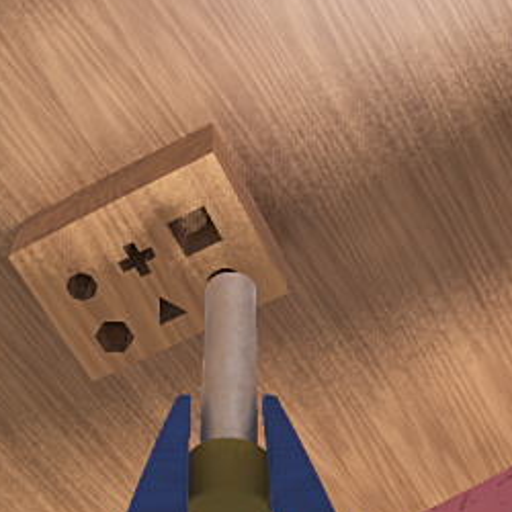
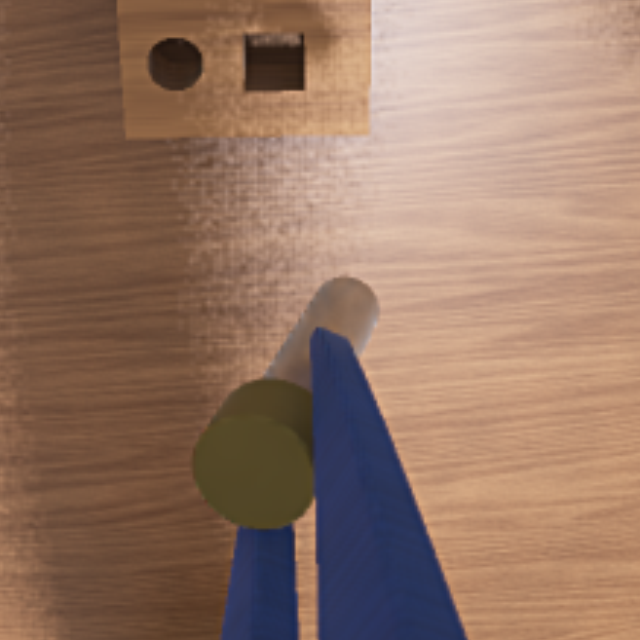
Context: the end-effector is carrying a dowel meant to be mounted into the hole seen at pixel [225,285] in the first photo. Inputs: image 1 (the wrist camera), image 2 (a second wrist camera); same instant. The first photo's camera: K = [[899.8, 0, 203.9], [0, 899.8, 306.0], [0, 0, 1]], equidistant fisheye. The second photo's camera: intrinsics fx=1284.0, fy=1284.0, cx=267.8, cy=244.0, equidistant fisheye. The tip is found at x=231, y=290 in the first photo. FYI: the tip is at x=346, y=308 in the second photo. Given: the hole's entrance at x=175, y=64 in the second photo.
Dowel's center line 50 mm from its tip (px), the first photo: x=228, y=452
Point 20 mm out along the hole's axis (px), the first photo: x=226, y=312
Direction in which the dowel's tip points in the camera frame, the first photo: [0.03, -0.70, 0.71]
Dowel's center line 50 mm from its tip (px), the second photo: x=280, y=426
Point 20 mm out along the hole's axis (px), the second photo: x=168, y=94
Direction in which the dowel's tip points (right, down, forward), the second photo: [0.25, -0.30, 0.92]
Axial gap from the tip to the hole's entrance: 83.7 mm
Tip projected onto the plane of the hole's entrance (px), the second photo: x=330, y=133
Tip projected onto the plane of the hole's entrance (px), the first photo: x=224, y=176
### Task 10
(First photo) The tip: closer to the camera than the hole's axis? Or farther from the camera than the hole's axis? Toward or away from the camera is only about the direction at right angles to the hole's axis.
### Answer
Closer
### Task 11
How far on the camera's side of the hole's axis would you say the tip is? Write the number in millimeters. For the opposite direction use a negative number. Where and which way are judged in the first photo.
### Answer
40.8
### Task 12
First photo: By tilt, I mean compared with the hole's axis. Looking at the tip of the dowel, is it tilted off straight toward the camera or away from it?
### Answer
Toward
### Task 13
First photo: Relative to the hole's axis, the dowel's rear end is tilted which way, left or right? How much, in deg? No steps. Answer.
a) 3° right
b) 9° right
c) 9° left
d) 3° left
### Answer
d
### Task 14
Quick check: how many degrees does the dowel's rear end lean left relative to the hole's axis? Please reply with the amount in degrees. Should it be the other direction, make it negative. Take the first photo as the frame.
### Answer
3
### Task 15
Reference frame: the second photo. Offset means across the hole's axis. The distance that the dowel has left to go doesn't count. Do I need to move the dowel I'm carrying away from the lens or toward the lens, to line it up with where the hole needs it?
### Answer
I need to move it toward the lens.
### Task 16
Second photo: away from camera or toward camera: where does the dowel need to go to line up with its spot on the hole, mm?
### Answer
toward camera, 15.6 mm
